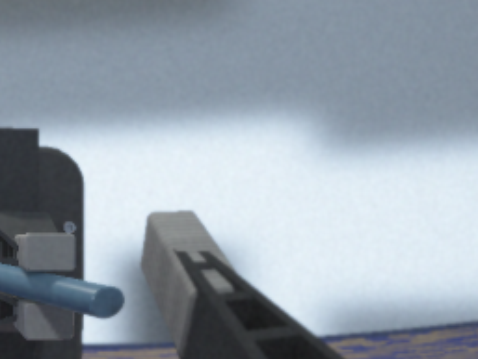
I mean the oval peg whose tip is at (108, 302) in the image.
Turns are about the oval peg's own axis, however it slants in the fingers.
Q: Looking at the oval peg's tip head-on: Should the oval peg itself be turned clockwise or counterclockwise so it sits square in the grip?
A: clockwise
